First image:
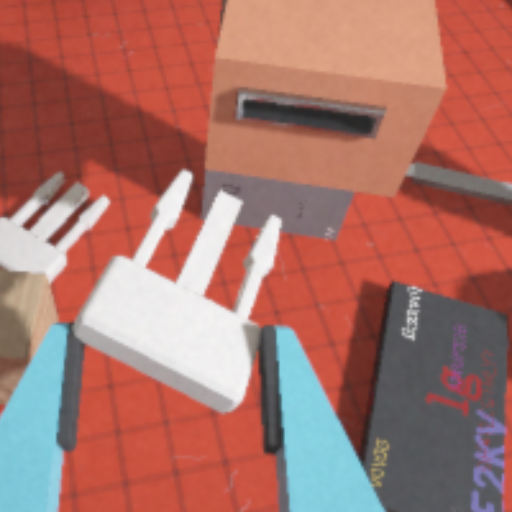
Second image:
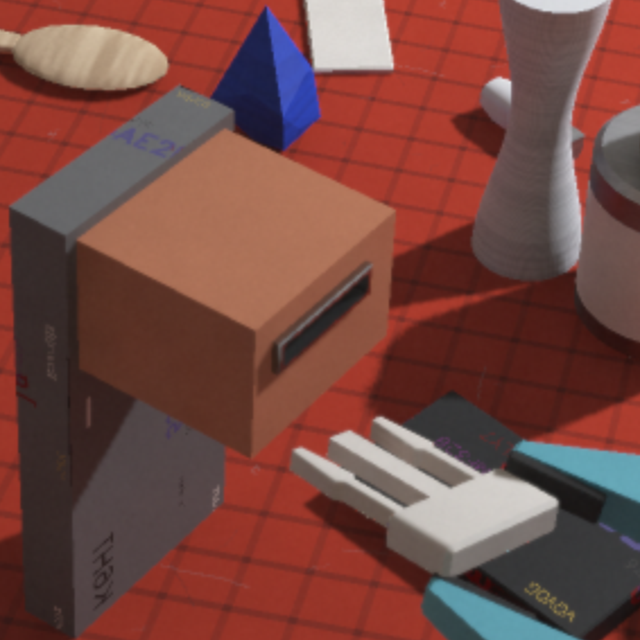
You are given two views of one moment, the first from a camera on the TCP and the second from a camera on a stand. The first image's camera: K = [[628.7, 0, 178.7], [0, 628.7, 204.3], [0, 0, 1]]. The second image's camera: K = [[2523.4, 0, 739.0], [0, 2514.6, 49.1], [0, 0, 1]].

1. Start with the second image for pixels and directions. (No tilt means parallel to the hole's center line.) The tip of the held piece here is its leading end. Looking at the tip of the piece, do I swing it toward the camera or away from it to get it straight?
Toward

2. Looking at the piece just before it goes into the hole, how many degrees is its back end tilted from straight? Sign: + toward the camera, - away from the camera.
+13.2°

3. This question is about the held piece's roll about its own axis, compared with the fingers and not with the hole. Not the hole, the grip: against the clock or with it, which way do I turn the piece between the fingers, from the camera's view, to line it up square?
against

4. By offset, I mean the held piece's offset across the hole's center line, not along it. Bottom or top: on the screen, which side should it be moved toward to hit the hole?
top

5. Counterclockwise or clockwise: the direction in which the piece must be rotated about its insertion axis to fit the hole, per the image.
counterclockwise

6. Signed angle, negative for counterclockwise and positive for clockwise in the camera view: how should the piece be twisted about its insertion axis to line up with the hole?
-14.7°

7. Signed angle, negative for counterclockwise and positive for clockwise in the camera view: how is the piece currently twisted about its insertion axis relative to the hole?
14.7°
